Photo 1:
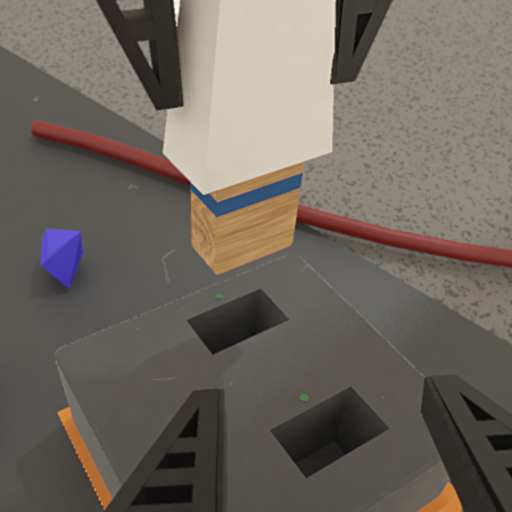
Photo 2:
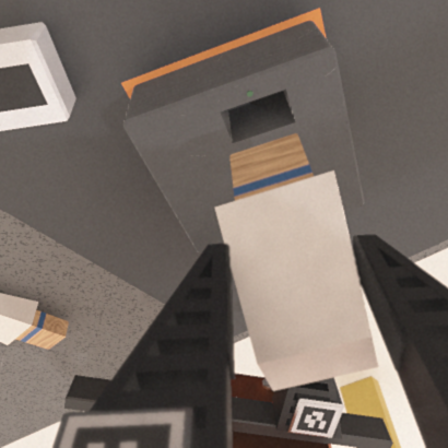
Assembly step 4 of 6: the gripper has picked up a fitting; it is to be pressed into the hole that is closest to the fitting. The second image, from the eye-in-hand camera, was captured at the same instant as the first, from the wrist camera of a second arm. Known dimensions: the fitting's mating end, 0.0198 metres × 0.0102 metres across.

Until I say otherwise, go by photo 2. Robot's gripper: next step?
It's lined up and straight, so push it straight in.
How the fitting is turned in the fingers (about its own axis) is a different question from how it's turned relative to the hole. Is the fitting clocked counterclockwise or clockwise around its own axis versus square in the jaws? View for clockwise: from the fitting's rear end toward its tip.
Counterclockwise
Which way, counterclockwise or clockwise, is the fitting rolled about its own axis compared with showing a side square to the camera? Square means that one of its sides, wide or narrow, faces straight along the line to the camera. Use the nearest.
Counterclockwise
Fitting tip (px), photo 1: (242, 247)
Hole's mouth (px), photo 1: (238, 319)
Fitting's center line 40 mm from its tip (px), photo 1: (253, 69)
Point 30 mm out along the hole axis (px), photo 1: (243, 225)
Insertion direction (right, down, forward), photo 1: [-0.03, 0.69, 0.72]
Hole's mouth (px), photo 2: (258, 117)
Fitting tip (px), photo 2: (267, 157)
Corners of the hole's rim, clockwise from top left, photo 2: (219, 112), (286, 89), (295, 122), (232, 143)
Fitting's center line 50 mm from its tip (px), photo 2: (303, 302)
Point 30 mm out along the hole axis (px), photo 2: (270, 169)
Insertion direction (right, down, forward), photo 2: [-0.05, -0.61, 0.79]
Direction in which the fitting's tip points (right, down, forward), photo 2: [-0.05, -0.61, 0.79]
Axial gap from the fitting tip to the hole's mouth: 23.8 mm
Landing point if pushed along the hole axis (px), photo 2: (258, 117)
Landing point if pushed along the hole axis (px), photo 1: (237, 319)
